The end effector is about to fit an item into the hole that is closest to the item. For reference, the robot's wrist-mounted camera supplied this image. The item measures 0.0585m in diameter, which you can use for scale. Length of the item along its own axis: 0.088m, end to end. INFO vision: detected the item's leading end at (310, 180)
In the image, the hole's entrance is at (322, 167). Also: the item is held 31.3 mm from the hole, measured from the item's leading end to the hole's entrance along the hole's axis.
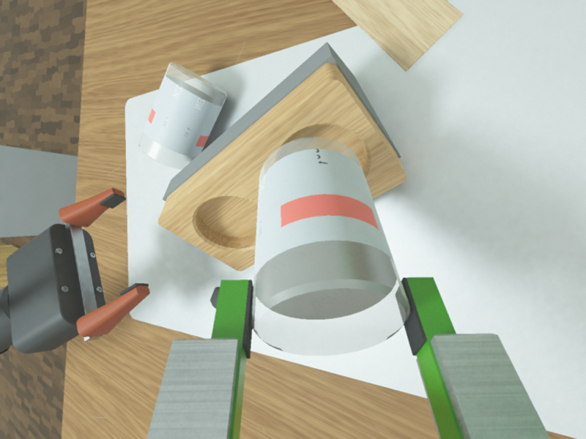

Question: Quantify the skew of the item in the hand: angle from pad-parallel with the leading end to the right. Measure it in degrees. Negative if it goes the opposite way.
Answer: -1
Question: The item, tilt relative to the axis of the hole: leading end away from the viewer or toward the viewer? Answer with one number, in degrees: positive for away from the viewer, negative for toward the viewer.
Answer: 0
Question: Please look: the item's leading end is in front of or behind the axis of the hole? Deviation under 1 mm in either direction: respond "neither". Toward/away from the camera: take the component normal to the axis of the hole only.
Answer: in front
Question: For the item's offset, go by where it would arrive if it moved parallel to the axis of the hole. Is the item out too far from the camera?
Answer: No
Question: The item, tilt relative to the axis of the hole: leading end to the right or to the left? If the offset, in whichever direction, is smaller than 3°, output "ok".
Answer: ok
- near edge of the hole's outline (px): (318, 126)
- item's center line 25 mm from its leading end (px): (314, 210)
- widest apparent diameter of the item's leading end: 95 px
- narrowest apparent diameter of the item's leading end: 75 px
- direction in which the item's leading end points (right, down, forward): [-0.04, -0.71, 0.70]
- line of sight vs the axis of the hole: 36°
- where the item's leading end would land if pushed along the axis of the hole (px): (307, 150)
